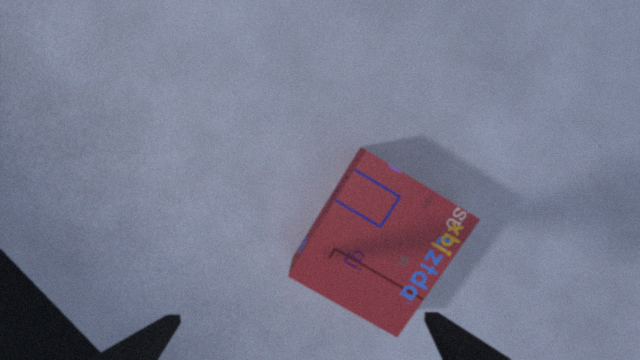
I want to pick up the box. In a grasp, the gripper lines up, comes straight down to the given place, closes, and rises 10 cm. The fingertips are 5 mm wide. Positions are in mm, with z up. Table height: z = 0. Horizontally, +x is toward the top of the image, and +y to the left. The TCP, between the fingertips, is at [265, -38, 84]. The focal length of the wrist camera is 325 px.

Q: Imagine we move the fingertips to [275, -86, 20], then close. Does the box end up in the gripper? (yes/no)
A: yes

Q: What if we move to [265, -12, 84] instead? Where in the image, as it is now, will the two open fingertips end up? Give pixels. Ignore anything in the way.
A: [122, 318] and [365, 315]

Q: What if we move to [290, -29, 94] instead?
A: [143, 277] and [411, 274]
